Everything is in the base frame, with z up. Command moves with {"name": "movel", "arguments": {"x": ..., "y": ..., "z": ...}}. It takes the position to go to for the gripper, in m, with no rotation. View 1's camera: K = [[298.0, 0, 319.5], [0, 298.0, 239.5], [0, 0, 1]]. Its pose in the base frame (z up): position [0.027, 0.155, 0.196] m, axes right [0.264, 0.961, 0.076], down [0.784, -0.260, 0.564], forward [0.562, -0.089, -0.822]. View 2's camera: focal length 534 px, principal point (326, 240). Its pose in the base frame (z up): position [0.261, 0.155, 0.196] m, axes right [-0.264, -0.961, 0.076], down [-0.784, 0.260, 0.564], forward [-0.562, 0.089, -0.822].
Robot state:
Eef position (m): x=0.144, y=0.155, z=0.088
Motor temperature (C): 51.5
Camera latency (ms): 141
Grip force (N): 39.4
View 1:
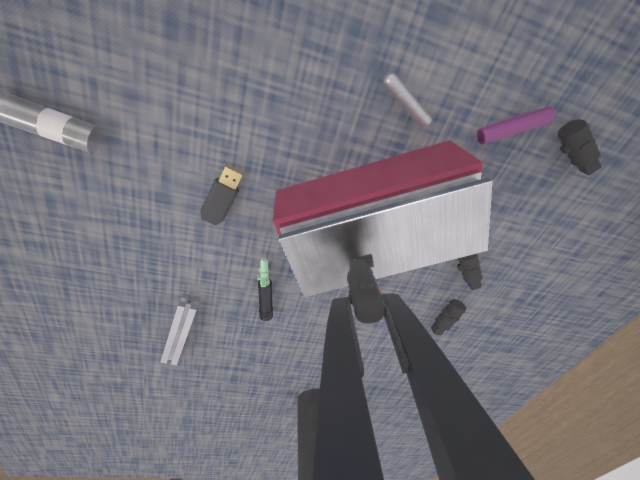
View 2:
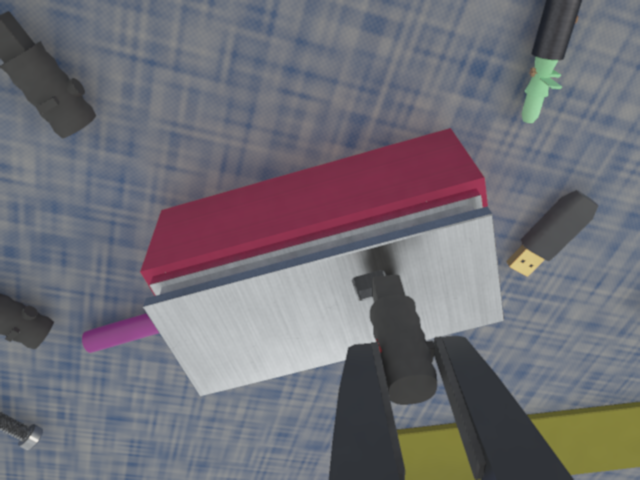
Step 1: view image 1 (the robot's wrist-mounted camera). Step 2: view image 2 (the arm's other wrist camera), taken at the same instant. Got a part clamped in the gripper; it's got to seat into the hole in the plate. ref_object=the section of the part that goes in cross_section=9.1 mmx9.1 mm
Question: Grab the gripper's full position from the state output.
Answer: x=0.144, y=0.155, z=0.088
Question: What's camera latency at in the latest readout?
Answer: 141 ms
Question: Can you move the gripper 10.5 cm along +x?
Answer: {"name": "movel", "arguments": {"x": 0.249, "y": 0.155, "z": 0.088}}
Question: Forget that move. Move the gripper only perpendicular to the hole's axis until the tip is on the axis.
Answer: {"name": "movel", "arguments": {"x": 0.144, "y": 0.160, "z": 0.088}}
